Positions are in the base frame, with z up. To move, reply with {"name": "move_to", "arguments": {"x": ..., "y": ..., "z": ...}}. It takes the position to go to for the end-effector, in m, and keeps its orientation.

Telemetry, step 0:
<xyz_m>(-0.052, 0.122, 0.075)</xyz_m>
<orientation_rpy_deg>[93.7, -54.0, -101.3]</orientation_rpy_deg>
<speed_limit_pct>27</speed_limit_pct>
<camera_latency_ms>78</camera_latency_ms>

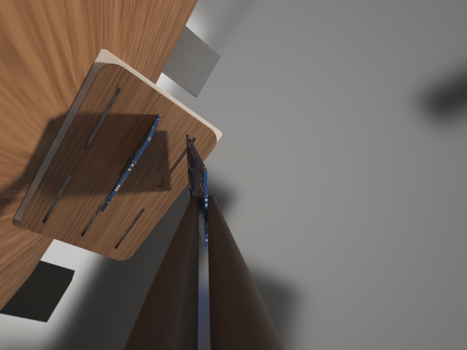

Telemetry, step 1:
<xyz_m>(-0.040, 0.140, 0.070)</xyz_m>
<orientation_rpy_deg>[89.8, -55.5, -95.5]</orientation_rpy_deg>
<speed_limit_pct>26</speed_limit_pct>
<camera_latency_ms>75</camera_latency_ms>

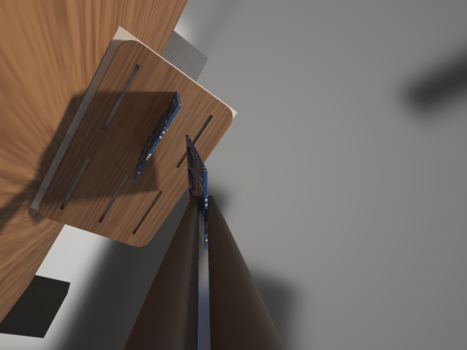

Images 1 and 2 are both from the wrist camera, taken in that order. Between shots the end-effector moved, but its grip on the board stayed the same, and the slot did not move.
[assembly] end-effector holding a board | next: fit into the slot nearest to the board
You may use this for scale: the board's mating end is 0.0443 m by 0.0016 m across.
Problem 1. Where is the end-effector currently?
(-0.040, 0.140, 0.070)
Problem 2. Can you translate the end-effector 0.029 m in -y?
{"name": "move_to", "arguments": {"x": -0.040, "y": 0.111, "z": 0.070}}
